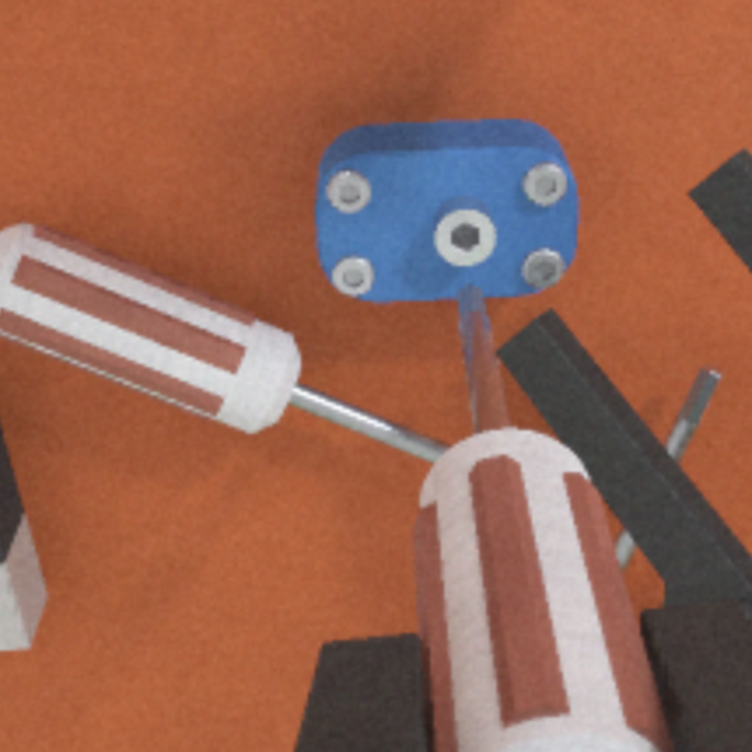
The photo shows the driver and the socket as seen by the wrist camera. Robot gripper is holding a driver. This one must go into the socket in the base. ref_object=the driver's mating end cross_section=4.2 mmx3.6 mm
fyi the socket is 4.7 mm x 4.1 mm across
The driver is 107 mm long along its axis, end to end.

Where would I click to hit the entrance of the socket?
(465, 238)
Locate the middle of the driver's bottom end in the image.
(469, 296)
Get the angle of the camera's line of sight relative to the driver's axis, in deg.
22 degrees
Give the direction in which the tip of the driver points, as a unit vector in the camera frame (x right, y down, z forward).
[-0.03, -0.45, 0.89]
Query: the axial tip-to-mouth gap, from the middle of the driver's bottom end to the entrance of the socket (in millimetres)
18.2 mm
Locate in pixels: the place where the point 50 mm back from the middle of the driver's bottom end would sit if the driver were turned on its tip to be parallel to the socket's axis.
(500, 488)
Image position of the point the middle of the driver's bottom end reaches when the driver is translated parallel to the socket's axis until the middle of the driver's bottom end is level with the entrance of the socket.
(461, 246)
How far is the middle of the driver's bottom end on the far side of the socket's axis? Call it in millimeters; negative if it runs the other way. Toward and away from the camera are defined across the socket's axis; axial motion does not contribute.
1.3
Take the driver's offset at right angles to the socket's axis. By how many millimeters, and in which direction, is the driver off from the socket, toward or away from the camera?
1.3 mm away from the camera
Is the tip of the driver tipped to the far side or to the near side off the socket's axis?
Far side
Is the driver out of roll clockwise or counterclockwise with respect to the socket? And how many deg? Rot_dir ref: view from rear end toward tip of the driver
Hard to tell from this view: somewhere between 0 degrees and 32 degrees counterclockwise. I'd look again from closer, or from another side.
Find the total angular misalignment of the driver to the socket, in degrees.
2 degrees
